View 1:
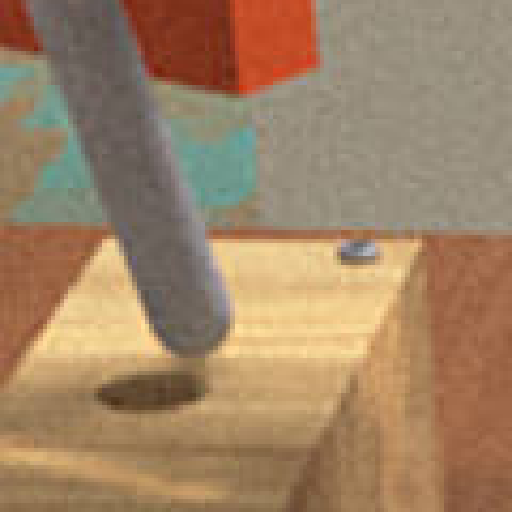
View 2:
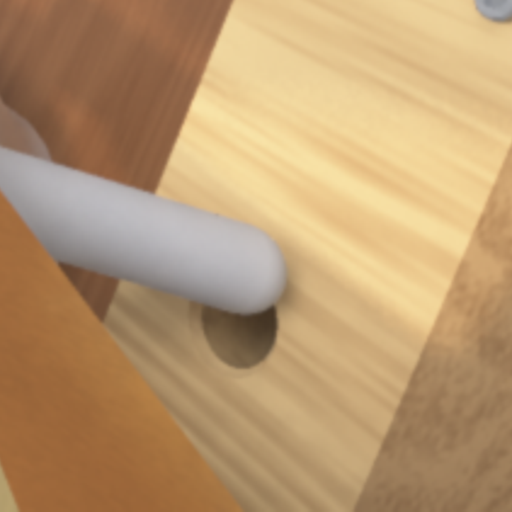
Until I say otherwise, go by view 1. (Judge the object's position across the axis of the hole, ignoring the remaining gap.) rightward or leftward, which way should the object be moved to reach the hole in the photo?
leftward

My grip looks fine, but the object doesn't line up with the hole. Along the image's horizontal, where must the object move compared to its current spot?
To the left of it.

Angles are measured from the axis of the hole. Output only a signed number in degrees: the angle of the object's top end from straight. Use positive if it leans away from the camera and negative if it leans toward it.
4

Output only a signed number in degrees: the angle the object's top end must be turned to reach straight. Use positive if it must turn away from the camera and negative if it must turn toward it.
-4

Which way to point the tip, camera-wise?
Away from the camera.

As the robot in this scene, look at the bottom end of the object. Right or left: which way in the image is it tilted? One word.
right

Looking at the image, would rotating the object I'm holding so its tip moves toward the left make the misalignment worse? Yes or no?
No

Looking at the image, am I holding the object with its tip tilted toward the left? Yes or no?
No

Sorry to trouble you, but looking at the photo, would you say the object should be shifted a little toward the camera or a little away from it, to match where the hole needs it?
toward

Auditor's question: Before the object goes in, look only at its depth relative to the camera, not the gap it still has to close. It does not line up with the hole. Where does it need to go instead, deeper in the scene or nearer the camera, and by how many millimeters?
Nearer the camera, 5.2 mm

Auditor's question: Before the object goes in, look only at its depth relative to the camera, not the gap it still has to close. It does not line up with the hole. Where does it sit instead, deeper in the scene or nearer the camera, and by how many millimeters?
Deeper in the scene, 5.2 mm
